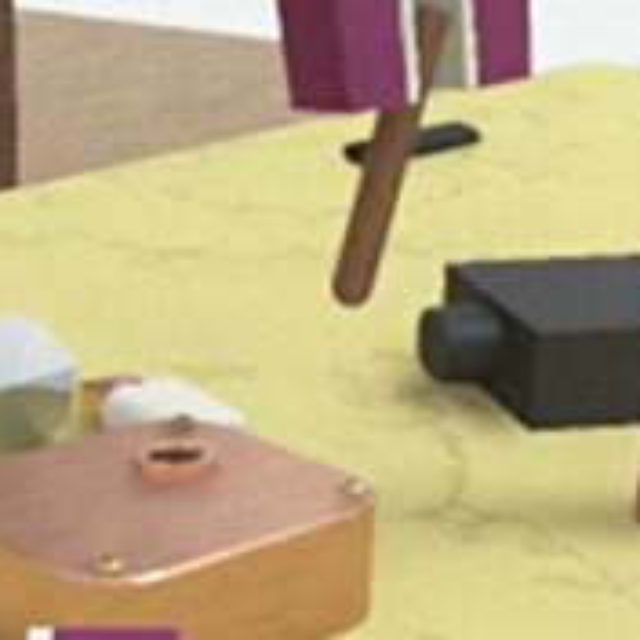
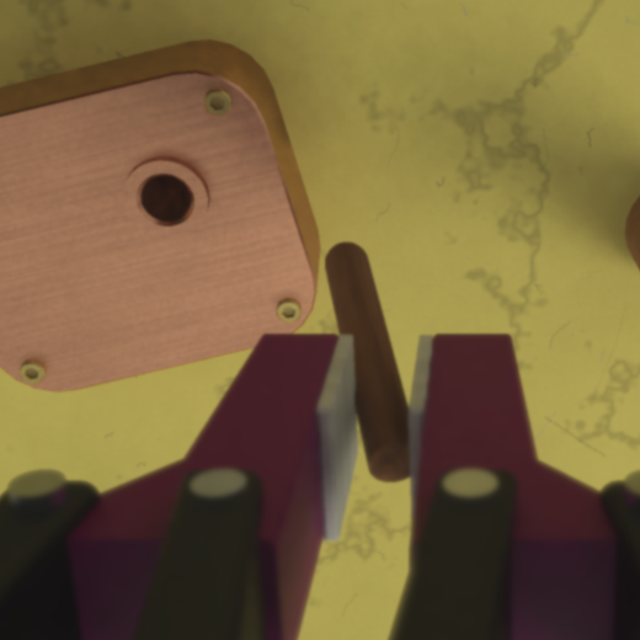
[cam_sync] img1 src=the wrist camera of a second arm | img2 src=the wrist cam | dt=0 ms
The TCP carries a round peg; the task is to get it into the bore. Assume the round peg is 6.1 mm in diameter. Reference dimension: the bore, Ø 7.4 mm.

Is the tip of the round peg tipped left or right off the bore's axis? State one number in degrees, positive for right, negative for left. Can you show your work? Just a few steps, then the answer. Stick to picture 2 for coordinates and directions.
Tip at [343, 251]
30 mm back along its center line: [378, 392]
If it were straight, that would be at [339, 359]
The difference has a component of 47.6 px right
At about 8.52 px/mm, that's 47.6 / 8.52 = 5.6 mm
Its rear end leans asin(5.6 / 30) = 11° that way, so its tip points left
So: -11
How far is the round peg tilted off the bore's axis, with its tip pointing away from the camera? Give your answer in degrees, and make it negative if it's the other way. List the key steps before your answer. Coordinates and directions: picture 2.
Tip at [343, 251]
30 mm back along its center line: [378, 392]
If it were straight, that would be at [339, 359]
The difference has a component of 28.3 px away from the camera
At about 7.44 px/mm, that's 28.3 / 7.44 = 3.8 mm
Its rear end leans asin(3.8 / 30) = 7° that way, so its tip points toward the camera
So: -7
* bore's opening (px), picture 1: [174, 453]
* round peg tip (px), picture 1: [346, 306]
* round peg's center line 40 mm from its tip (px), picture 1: [424, 24]
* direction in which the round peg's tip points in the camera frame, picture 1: [-0.21, 0.86, 0.47]
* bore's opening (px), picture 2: [165, 200]
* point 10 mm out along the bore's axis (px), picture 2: [154, 226]
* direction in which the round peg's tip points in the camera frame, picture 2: [-0.23, -0.60, 0.77]
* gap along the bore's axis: 18.1 mm
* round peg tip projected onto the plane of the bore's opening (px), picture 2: [346, 202]
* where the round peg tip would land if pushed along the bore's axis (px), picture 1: [340, 427]
